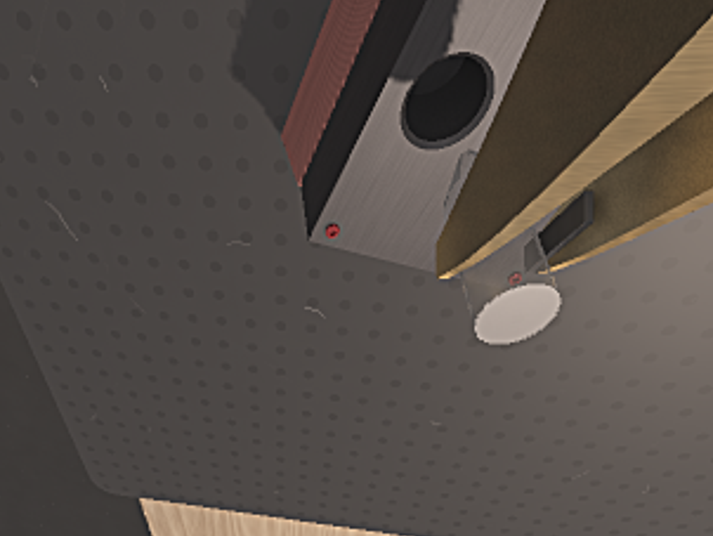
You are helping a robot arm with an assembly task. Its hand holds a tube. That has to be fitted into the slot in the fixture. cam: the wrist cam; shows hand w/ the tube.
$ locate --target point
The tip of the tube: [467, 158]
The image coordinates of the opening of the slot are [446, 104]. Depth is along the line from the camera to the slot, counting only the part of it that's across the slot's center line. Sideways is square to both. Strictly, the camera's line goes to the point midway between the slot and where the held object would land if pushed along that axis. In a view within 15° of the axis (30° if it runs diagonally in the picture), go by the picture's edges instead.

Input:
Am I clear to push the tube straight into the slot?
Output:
Yes. It's lined up and straight, so push it straight in.
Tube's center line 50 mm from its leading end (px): [516, 314]
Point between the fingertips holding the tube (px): [487, 262]
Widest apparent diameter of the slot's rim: 98 px
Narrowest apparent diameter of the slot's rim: 68 px
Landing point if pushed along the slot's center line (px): [450, 105]
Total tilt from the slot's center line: 0°
